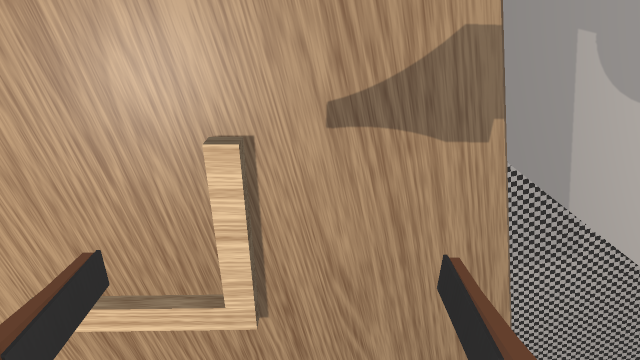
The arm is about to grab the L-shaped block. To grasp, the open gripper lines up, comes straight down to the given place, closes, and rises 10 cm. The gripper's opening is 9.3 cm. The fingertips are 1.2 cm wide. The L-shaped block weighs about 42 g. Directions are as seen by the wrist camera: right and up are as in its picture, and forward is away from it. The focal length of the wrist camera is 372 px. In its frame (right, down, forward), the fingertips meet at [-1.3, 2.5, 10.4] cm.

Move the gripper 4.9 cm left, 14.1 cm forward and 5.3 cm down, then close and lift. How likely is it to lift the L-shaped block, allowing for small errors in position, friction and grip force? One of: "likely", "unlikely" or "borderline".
borderline

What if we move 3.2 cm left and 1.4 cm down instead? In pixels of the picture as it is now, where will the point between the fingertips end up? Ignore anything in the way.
[161, 319]

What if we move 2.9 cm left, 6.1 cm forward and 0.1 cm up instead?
[226, 233]
